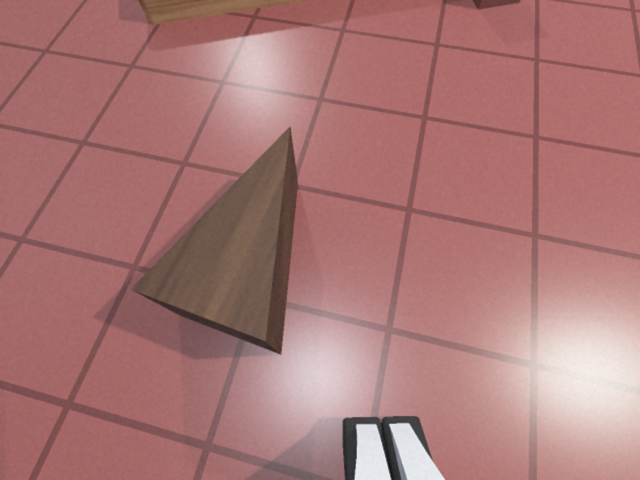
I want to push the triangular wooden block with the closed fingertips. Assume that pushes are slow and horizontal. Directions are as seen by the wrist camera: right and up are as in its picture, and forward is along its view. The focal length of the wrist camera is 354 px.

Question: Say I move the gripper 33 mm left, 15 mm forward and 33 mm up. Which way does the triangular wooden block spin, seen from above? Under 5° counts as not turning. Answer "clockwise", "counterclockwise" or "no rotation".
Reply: clockwise
